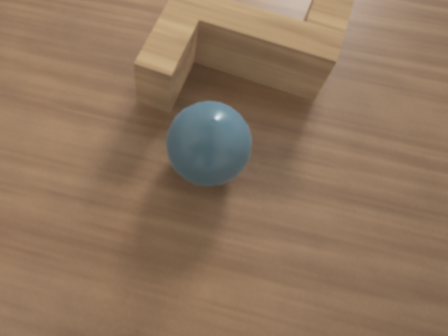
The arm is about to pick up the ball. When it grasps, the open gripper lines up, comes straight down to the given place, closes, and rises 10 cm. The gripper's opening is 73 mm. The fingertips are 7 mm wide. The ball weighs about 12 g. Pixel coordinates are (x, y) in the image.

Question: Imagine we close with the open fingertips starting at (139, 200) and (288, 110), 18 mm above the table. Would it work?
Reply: Yes
